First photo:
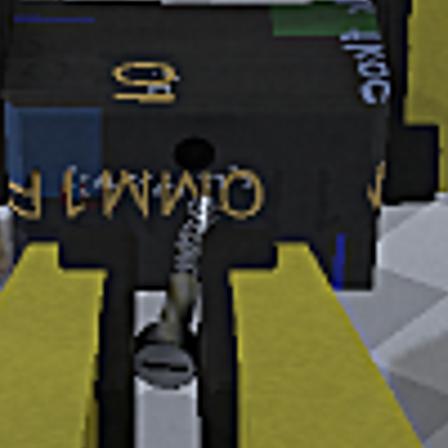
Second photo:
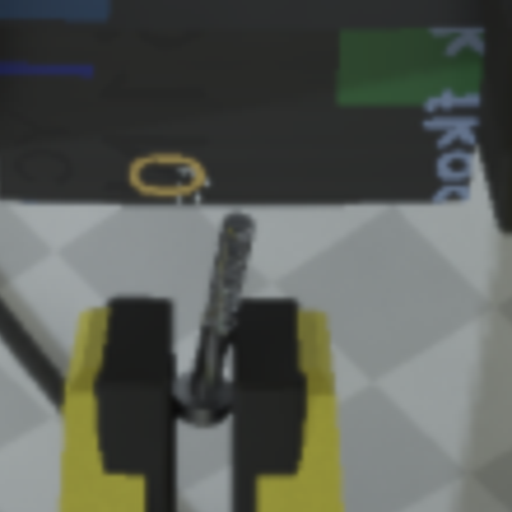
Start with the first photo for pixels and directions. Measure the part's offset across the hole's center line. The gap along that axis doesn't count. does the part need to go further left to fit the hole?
yes

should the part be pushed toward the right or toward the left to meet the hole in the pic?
toward the left

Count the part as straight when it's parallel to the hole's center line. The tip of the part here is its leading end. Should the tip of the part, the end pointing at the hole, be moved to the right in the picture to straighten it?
No

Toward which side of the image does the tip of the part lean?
Right

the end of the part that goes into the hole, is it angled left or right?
right

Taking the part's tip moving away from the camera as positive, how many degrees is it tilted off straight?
2.5°

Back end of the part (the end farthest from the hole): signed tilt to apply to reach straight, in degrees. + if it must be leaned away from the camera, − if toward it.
2.5°

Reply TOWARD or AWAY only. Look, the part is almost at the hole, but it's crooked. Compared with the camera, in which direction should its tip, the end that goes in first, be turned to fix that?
TOWARD

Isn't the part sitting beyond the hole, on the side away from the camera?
Yes

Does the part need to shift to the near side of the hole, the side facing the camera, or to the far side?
near

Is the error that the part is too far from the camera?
Yes
